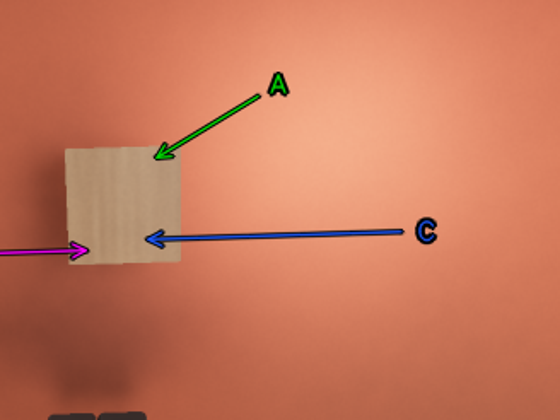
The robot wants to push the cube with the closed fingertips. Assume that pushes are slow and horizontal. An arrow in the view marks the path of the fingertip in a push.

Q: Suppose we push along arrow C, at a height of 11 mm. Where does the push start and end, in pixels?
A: From (401, 231) to (148, 239)

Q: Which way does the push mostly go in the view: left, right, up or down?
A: left

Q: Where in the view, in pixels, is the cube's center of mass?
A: (121, 204)

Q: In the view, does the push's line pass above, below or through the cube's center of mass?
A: Below it

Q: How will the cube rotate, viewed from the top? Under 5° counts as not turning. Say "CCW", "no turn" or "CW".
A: CW
